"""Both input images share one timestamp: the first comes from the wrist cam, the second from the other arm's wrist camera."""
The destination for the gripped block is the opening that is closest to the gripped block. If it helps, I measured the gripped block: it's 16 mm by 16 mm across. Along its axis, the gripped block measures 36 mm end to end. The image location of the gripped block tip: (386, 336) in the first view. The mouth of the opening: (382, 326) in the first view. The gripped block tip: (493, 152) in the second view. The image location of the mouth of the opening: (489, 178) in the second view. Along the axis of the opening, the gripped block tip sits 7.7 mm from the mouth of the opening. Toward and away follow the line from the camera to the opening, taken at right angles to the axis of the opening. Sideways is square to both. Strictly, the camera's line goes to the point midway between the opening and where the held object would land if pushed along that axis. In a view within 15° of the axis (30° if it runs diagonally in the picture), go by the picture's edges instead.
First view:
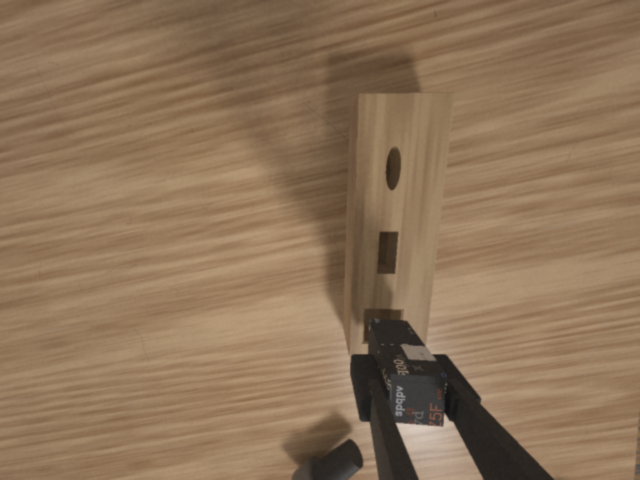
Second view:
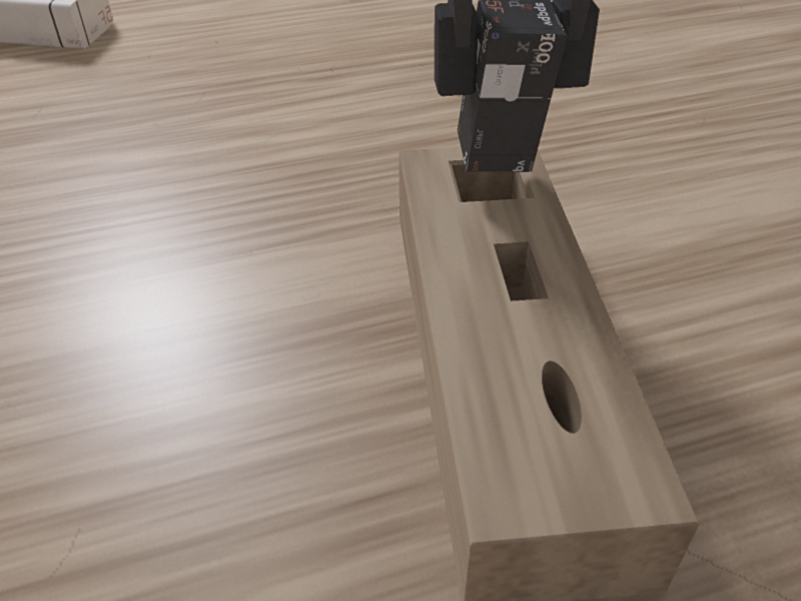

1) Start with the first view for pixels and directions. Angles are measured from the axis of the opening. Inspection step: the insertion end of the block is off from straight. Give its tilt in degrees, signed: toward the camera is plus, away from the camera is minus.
-8°
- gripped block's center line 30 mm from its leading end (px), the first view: (409, 385)
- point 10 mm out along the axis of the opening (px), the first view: (389, 339)
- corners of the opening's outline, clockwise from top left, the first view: (365, 310), (402, 310), (399, 342), (363, 342)
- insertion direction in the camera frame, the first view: [0.02, -0.21, 0.98]
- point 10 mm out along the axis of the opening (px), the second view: (492, 144)
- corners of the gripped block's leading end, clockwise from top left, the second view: (459, 133), (517, 133), (529, 172), (467, 171)
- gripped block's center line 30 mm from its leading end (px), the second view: (516, 40)
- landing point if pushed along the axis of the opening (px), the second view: (490, 178)
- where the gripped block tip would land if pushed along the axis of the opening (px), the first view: (381, 326)

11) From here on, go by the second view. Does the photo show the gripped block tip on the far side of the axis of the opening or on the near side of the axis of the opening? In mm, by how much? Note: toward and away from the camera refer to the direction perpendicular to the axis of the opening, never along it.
far side, 0.1 mm
